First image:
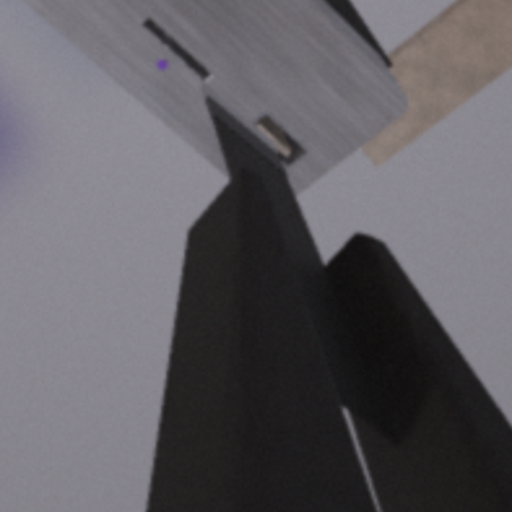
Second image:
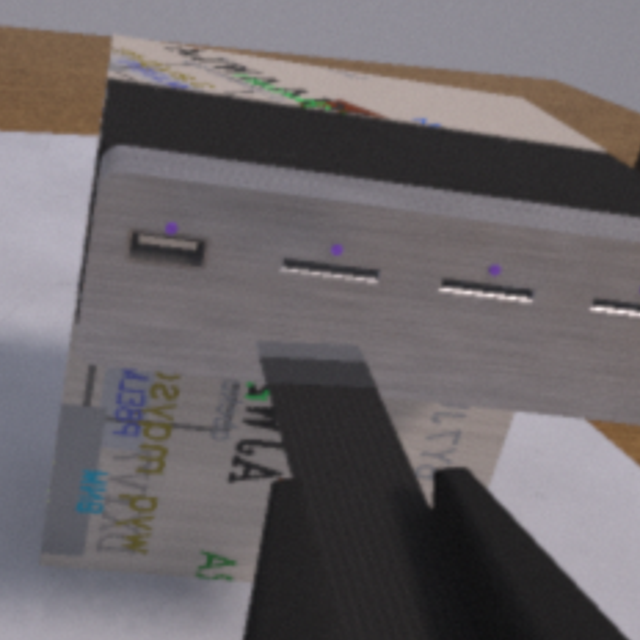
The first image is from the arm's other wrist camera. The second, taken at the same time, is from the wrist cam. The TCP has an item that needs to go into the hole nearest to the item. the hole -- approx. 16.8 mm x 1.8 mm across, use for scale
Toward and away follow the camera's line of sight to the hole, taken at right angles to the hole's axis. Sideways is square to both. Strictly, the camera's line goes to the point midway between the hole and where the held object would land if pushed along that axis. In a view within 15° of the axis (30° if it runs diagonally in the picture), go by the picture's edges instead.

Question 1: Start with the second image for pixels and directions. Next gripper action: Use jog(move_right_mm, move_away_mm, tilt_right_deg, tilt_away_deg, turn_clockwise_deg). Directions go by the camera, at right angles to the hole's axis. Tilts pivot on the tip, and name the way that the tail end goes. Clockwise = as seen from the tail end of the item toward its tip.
jog(8.1, -0.3, 0, -5, 2)
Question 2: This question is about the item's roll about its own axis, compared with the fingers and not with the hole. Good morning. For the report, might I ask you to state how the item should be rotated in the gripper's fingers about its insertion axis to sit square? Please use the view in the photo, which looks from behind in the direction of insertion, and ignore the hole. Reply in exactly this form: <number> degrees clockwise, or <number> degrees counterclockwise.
10 degrees counterclockwise
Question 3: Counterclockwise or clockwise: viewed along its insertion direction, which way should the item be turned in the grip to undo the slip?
It should be turned counterclockwise in the grip.
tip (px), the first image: (237, 113)
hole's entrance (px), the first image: (178, 50)
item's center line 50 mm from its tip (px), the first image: (330, 364)
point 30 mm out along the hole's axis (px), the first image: (198, 153)
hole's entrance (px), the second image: (331, 270)
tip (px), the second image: (307, 345)
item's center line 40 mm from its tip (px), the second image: (386, 565)
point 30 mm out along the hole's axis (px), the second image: (378, 369)
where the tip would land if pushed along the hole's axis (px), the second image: (287, 289)
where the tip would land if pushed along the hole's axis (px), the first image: (220, 57)
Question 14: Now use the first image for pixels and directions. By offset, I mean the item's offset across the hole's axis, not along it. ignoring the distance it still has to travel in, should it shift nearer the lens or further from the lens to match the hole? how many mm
nearer the lens, 3.4 mm
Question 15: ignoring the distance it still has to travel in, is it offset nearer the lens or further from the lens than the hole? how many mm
further from the lens, 3.4 mm
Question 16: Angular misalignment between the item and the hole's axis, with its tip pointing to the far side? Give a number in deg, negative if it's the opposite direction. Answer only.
4
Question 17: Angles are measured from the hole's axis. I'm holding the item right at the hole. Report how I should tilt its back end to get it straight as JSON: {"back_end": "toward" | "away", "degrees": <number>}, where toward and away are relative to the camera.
{"back_end": "away", "degrees": 4}
